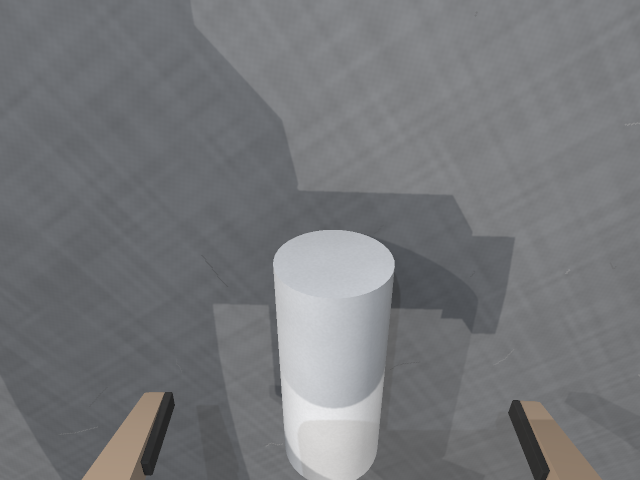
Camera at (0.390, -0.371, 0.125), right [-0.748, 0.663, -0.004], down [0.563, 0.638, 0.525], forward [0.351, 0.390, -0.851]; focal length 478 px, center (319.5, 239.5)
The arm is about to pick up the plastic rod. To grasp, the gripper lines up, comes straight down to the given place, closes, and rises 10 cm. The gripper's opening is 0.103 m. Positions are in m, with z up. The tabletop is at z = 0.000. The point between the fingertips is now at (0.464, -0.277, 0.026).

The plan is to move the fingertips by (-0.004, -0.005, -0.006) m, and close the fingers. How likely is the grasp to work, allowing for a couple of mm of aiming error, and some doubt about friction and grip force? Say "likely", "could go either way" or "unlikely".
could go either way

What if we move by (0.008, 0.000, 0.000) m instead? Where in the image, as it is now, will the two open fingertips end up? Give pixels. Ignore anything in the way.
(157, 409) and (487, 416)

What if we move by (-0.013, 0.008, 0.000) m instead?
(222, 391) and (560, 399)
